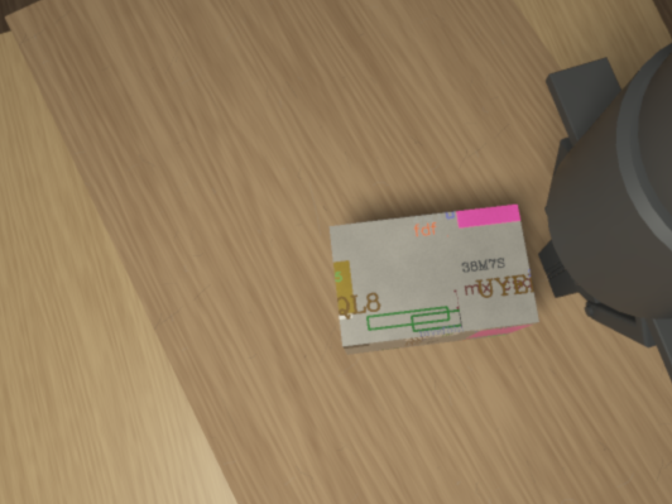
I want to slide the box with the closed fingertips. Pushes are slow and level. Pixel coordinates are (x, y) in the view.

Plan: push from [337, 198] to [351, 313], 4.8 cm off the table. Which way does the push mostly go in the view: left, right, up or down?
down

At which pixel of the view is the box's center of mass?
[425, 285]

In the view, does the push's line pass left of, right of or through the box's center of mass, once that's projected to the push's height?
Left of it

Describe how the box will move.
It slides, and turns counterclockwise by about 45° (seen from above).
